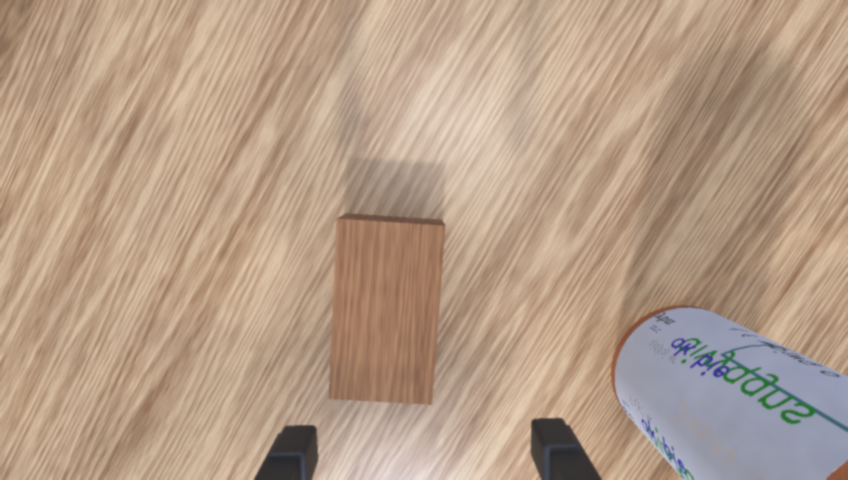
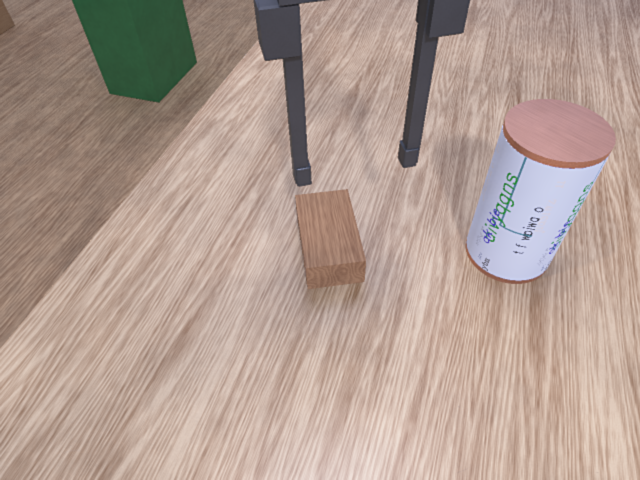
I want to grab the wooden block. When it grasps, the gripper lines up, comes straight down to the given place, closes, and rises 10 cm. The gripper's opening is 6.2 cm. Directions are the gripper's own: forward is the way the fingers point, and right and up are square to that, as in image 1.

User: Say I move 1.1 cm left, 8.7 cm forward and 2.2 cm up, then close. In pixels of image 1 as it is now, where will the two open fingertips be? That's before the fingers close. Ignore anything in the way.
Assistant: (328, 296) and (462, 292)

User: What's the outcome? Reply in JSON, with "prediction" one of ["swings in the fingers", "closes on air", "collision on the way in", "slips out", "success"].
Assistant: {"prediction": "success"}

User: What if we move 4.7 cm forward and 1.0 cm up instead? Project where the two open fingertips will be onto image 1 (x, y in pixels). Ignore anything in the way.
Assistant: (341, 351) and (502, 347)

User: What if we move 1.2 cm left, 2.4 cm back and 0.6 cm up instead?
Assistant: (245, 477) and (503, 469)

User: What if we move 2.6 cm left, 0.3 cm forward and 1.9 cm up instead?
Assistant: (228, 378) and (441, 372)

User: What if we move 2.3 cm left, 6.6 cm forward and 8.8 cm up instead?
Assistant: (281, 149) and (436, 146)

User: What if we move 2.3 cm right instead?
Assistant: (397, 441) and (608, 435)

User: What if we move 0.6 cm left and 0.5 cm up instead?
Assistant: (298, 429) and (511, 422)

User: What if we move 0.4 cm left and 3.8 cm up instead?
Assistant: (298, 317) and (518, 311)
